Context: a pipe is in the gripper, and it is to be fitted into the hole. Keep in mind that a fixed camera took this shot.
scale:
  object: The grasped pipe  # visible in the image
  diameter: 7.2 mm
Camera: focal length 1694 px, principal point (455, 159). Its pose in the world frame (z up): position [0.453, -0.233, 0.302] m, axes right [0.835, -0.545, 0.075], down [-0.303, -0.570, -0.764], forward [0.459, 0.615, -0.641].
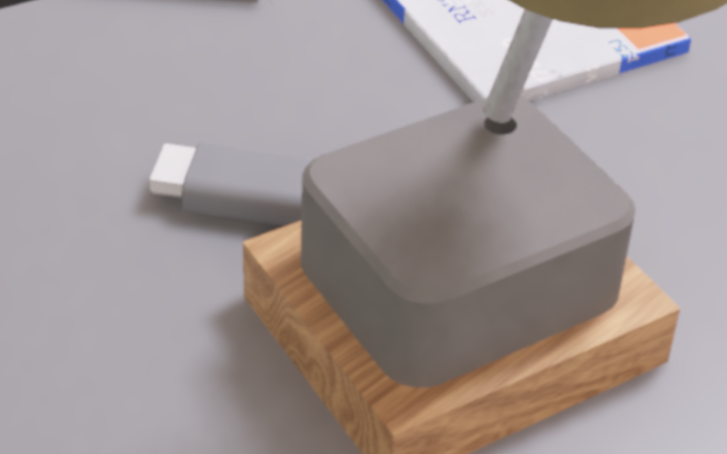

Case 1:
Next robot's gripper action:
Swing the pipe's tail end 13 deg to the left and 2 deg nearer to the camera, pivoting on its tip. Move the pipe 1 mm to the right and 1 mm further from the camera. Then guide it straight in.
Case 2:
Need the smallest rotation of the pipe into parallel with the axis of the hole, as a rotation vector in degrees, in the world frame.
[-6, -12, 0]
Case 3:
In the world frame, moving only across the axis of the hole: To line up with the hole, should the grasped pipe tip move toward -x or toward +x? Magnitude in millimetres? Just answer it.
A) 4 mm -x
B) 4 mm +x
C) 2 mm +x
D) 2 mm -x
C
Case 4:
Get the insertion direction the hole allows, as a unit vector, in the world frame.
[0.00, 0.00, -1.00]
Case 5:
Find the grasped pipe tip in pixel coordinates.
(496, 112)
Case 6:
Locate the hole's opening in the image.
(500, 124)
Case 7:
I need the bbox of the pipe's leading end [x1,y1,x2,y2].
[482, 102, 511, 122]
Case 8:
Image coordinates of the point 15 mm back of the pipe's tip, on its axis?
(517, 64)
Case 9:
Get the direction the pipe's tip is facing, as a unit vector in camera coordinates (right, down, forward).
[-0.31, 0.74, 0.60]
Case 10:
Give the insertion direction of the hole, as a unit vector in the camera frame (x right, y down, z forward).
[-0.08, 0.76, 0.64]
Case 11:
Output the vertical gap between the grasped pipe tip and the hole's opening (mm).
4 mm
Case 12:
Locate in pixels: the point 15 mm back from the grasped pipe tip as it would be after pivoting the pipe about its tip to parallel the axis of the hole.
(502, 62)
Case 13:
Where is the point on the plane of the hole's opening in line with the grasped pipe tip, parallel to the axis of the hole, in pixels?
(495, 126)
